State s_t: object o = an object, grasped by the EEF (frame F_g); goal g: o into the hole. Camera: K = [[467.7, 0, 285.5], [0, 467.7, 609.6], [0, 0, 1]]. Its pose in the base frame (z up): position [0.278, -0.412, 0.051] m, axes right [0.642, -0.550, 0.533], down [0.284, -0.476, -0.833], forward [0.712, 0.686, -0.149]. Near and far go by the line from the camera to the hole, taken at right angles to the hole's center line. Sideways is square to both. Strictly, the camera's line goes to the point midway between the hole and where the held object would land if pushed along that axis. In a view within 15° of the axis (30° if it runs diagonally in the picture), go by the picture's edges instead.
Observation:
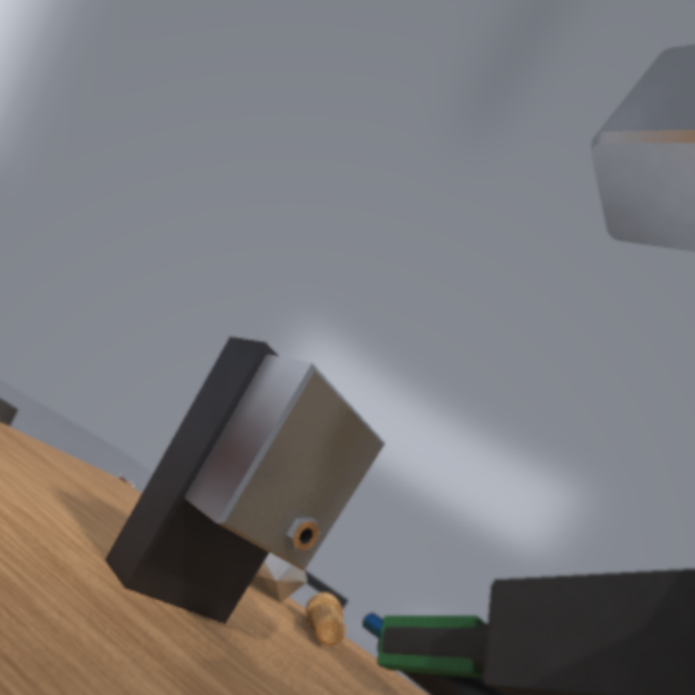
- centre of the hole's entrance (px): [306, 535]
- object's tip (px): [367, 619]
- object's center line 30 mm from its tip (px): [446, 677]
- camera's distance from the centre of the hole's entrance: 17.1 cm
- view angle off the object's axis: 54°
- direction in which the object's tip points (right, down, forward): [-0.54, -0.47, 0.70]
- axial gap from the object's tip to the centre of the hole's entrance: 44.4 mm
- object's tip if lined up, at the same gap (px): [393, 590]
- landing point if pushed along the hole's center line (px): [284, 559]

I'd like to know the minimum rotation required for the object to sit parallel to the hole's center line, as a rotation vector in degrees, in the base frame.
[0, 0, 1]

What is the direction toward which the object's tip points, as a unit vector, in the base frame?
[0.02, 1.00, 0.00]

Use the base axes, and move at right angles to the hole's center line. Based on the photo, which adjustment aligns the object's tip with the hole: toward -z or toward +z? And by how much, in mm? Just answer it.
+z, 11.0 mm

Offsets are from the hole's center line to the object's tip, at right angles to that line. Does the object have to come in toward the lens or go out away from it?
out

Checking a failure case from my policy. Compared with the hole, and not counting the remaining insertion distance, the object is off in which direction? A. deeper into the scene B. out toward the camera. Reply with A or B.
B

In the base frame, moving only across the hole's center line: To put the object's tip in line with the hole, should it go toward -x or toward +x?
+x

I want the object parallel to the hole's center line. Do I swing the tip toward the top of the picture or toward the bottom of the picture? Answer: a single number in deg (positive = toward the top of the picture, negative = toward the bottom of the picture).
0

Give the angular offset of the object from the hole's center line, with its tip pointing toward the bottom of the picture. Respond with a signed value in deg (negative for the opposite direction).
0
